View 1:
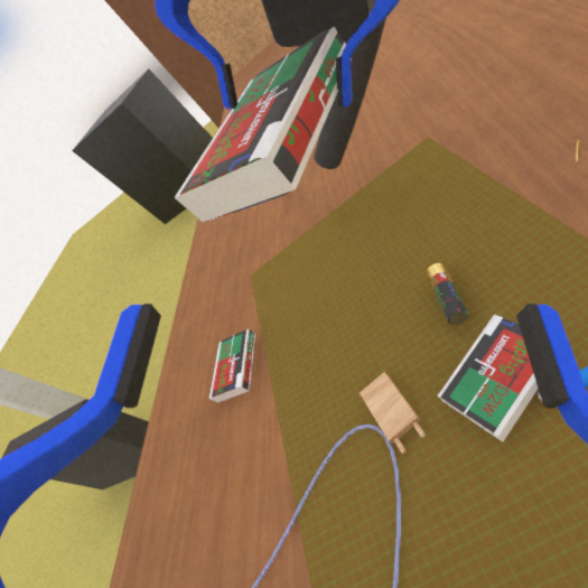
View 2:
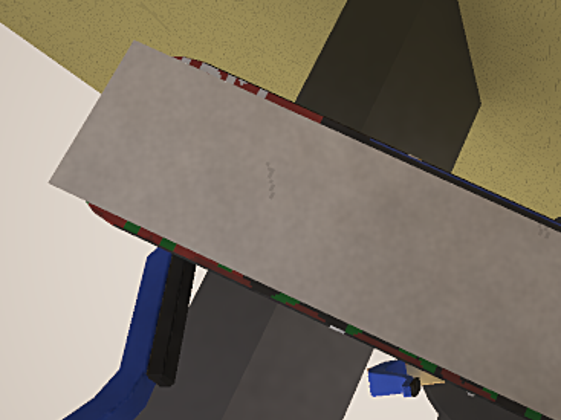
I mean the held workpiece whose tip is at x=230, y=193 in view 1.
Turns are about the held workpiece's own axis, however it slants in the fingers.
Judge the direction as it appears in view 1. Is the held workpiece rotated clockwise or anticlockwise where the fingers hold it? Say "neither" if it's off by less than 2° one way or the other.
Anticlockwise

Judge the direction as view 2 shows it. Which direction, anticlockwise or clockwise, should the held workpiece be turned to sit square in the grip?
Anticlockwise

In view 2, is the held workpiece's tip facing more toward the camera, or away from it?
Away

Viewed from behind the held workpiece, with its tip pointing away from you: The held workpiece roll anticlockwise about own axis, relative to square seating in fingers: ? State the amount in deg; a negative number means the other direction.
-25
